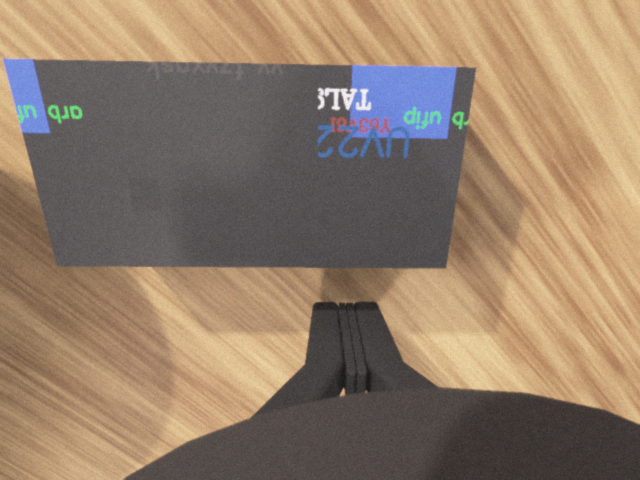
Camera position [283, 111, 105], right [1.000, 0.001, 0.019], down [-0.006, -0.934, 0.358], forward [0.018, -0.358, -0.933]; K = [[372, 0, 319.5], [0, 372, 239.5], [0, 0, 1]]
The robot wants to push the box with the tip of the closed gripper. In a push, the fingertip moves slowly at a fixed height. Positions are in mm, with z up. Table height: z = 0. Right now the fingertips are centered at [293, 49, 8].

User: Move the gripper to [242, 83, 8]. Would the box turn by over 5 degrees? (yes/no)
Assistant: yes

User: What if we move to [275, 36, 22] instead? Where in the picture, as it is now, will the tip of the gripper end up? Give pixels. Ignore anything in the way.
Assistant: [284, 387]
